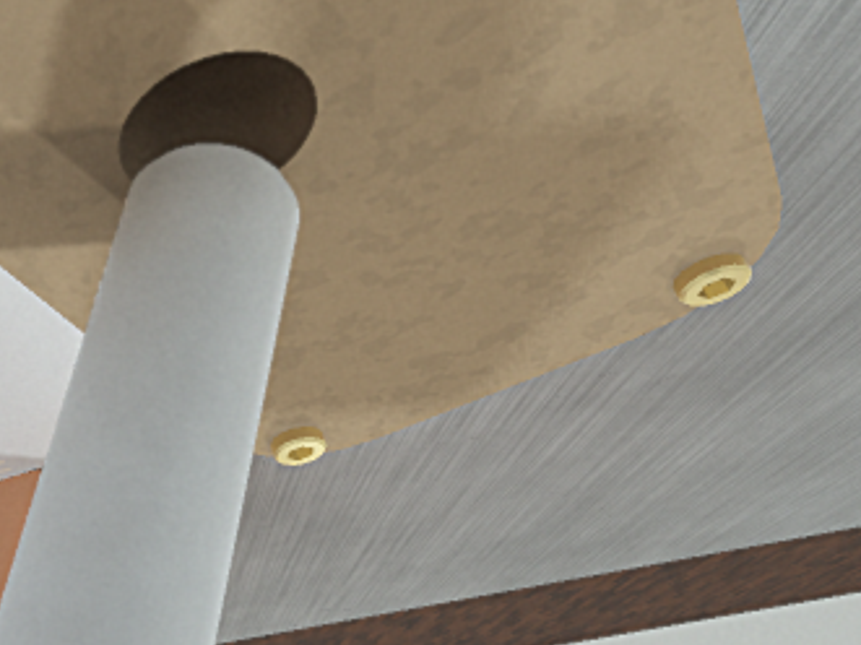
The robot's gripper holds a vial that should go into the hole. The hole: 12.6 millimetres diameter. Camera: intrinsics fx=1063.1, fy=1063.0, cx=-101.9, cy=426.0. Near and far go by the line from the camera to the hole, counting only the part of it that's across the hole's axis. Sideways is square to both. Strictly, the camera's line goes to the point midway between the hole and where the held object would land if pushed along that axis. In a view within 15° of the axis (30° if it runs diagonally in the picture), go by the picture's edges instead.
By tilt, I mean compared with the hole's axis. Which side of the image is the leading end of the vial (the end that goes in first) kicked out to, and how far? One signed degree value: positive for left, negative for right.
-21°

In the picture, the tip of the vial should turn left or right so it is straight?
left

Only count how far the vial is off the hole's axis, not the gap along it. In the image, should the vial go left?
No

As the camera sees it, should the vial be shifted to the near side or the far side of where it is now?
the near side

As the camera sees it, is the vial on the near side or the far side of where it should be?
the far side
